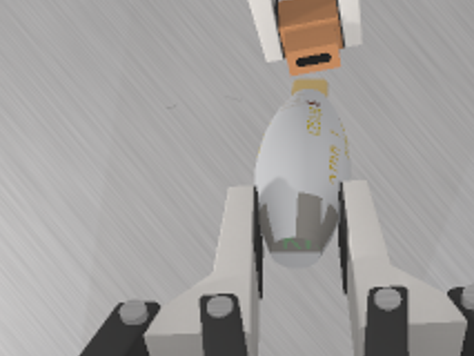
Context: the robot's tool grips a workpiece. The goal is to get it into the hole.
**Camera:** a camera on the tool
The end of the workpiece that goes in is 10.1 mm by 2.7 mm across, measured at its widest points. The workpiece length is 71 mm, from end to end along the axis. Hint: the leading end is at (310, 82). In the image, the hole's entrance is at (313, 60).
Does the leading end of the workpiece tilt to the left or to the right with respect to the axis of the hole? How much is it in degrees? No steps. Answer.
Right, 5°
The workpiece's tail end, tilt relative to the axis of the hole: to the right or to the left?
Left
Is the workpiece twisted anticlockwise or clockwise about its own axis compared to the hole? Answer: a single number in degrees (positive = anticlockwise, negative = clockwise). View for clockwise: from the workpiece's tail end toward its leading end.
-9
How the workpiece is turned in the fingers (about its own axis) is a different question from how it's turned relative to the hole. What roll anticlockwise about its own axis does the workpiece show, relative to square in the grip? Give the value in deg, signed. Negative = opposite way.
0
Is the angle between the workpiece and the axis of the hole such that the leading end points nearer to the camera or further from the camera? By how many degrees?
Further, 2°
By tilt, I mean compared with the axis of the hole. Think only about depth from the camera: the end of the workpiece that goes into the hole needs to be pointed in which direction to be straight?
Toward the camera
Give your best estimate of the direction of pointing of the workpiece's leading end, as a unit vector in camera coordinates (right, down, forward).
[0.07, -0.65, 0.75]
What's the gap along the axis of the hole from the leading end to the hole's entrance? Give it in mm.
12 mm
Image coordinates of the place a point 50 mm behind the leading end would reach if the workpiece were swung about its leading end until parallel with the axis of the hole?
(319, 195)
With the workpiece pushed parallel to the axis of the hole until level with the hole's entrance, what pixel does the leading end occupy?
(308, 61)
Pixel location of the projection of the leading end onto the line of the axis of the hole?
(315, 80)
